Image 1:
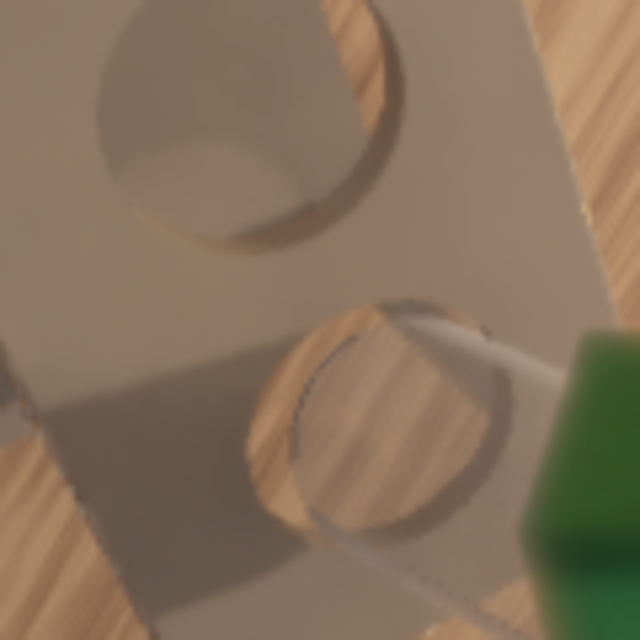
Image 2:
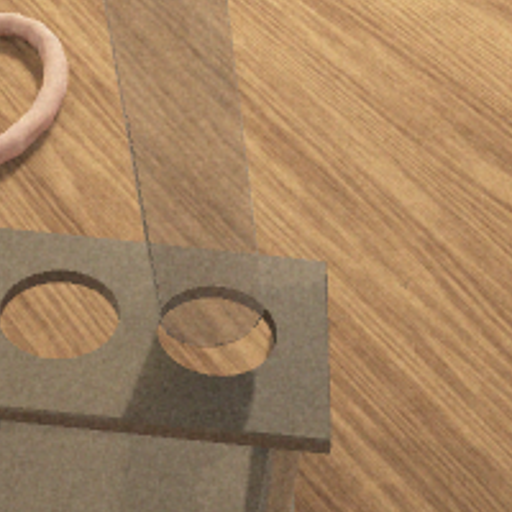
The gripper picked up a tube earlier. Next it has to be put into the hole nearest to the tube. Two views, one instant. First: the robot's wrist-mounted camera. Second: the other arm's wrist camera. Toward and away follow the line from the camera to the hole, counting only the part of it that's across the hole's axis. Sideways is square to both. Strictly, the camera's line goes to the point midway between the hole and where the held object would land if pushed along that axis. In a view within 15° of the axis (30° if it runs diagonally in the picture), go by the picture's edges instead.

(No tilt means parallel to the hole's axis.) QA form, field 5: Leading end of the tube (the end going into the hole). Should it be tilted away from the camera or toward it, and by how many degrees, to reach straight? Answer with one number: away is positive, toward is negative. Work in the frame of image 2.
6°

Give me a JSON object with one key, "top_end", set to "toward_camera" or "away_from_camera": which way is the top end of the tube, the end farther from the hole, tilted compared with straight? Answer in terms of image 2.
{"top_end": "away_from_camera"}

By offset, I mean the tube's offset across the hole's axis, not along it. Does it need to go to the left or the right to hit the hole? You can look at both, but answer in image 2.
right

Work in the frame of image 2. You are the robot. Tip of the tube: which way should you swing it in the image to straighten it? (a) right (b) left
b

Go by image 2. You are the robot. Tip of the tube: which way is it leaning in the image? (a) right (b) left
a
